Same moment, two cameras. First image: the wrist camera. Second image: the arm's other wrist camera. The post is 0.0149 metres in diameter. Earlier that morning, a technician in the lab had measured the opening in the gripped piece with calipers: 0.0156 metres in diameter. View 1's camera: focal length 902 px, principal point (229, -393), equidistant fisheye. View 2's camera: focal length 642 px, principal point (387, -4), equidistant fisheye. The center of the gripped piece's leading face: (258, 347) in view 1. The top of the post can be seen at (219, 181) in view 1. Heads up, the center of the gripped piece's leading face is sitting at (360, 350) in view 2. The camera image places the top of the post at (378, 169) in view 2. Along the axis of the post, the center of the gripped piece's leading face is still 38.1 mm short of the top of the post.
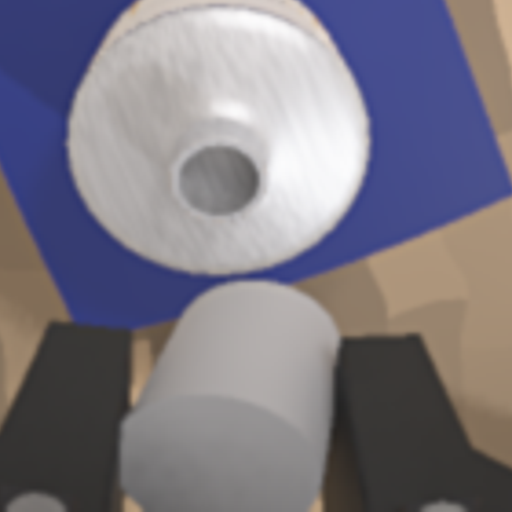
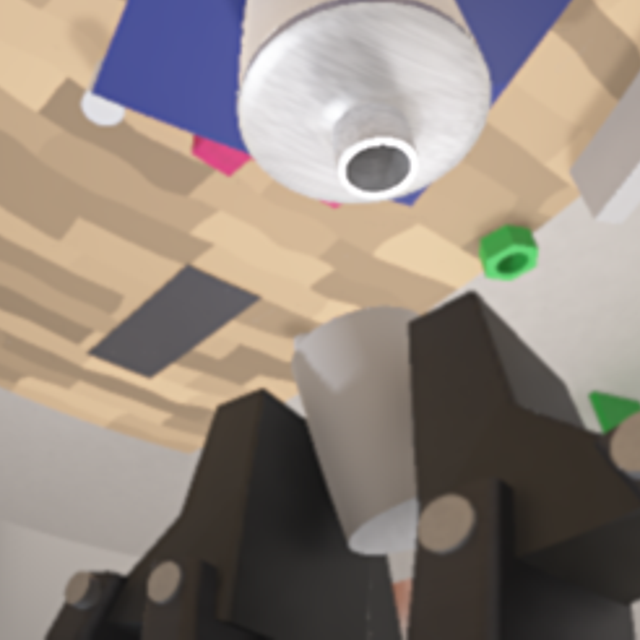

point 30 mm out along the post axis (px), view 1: (220, 267)
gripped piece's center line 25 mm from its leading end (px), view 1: (216, 466)
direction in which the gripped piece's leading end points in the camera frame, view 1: [0.17, 0.29, 0.94]
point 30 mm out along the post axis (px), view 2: (408, 307)
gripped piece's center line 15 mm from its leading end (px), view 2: (399, 443)
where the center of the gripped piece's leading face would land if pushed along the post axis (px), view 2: (333, 161)
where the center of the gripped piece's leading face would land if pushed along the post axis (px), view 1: (246, 221)
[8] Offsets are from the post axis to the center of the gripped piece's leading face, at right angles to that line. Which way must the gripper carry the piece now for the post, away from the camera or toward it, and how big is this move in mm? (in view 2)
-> Away from the camera, 3.7 mm.
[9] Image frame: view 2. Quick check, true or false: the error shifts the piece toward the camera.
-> True
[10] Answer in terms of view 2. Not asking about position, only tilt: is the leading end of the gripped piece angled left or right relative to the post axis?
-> left
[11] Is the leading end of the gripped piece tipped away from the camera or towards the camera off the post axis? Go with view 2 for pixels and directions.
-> away
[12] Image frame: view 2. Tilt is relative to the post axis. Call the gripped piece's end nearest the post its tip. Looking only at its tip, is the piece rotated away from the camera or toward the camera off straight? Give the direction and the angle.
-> Away from the camera, 4°
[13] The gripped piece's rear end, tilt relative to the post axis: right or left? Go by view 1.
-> left
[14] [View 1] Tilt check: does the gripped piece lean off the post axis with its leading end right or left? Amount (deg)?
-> right, 11°
